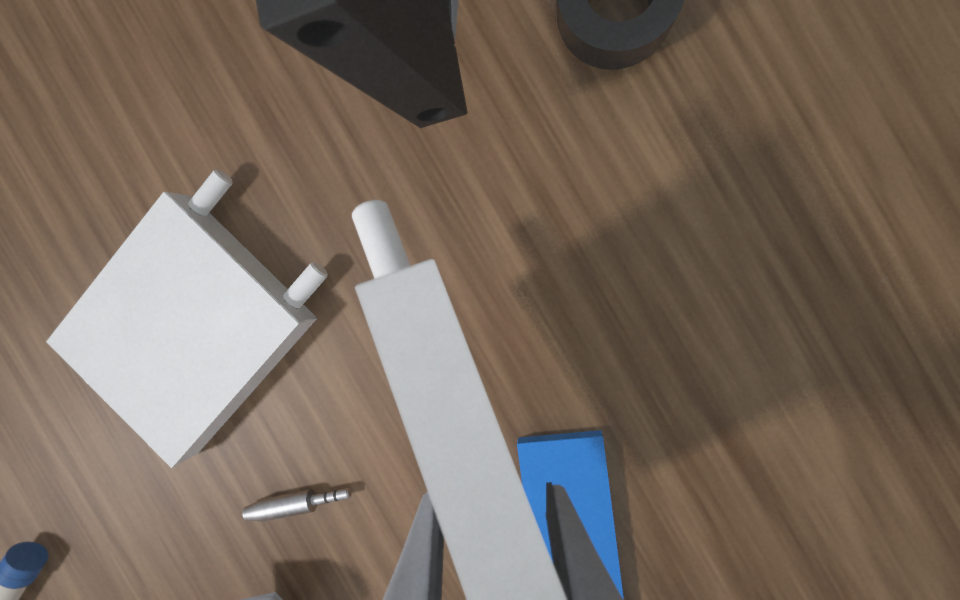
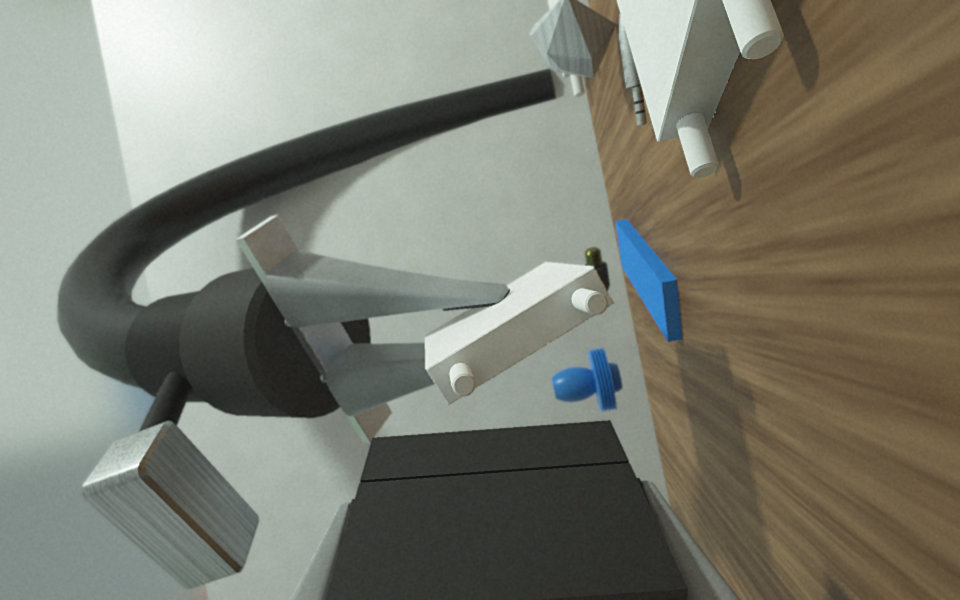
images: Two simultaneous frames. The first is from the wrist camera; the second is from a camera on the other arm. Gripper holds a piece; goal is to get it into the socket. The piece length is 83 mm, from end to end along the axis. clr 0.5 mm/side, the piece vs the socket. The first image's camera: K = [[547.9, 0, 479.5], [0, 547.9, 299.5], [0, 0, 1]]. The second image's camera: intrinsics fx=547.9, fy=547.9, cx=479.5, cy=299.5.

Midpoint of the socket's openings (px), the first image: [389, 82]
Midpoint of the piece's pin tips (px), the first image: [379, 245]
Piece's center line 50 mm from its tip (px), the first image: [461, 466]
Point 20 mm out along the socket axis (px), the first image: [408, 186]
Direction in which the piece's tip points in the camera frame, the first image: [-0.37, -0.91, 0.18]
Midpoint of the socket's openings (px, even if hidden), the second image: [492, 450]
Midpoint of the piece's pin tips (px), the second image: [530, 344]
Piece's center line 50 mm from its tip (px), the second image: [504, 321]
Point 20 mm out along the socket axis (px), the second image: [489, 407]
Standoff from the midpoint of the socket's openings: 27.7 mm
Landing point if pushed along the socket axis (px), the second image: [543, 392]
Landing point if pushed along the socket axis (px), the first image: [357, 121]
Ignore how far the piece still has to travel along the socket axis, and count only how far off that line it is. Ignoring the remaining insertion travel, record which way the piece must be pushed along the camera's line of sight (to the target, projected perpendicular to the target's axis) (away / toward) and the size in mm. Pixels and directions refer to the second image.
Away, 13.4 mm
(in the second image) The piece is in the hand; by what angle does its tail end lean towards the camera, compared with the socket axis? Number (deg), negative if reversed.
-13
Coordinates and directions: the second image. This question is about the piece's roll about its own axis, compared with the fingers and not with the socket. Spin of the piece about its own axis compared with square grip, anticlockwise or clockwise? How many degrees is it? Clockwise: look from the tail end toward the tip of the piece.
Clockwise, 6°
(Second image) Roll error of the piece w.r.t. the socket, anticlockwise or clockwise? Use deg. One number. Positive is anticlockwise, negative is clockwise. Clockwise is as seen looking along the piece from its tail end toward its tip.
-26
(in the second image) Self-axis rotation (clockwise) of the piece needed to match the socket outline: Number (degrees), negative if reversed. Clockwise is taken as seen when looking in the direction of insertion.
-26
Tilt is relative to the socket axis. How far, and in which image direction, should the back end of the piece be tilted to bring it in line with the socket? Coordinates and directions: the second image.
7° to the right
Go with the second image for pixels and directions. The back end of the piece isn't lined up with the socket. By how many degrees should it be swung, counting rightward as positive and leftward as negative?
+7°
